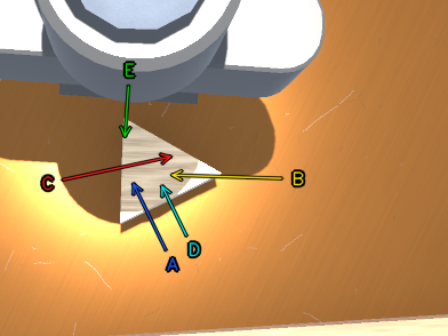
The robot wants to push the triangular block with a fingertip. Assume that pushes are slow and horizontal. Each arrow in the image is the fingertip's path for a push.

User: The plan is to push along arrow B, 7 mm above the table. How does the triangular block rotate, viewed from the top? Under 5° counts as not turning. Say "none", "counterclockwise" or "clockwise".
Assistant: none
